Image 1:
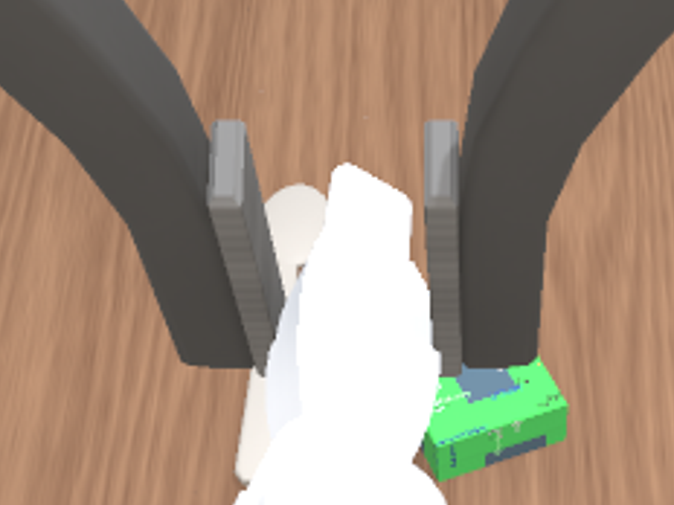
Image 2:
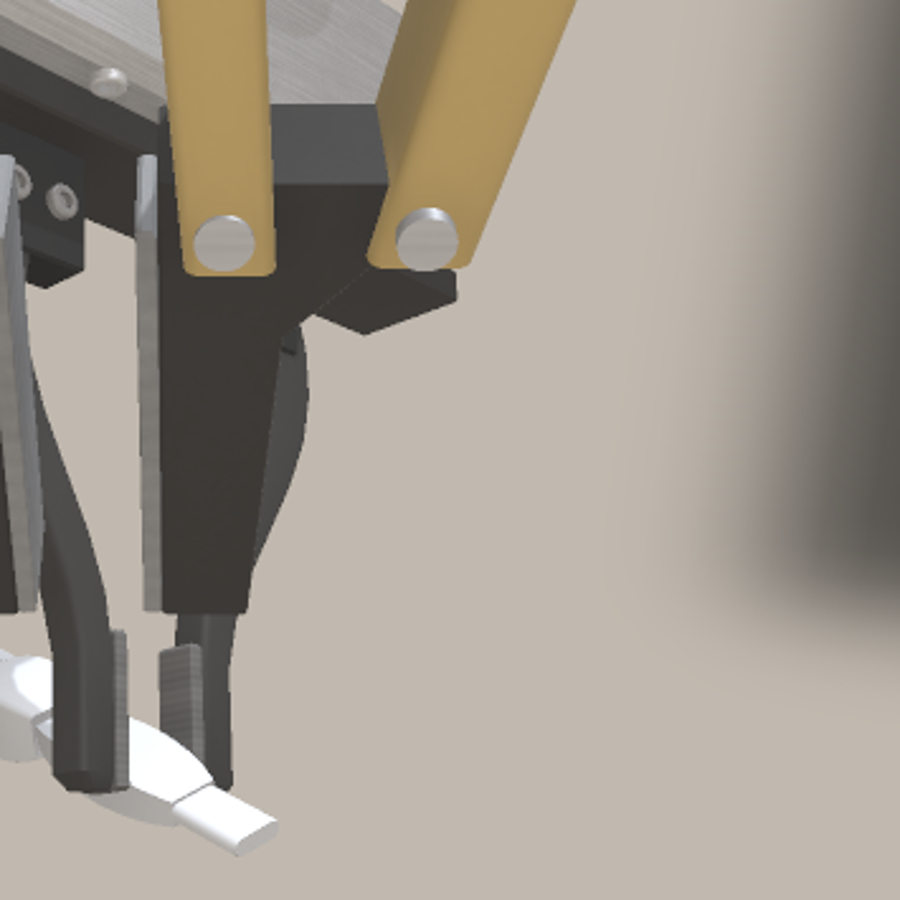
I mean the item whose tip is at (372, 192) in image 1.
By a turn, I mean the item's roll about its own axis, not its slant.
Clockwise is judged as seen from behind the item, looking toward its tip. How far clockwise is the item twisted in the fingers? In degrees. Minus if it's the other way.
30.4

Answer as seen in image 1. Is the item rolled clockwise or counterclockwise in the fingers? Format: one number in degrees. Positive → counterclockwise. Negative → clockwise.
-30.4
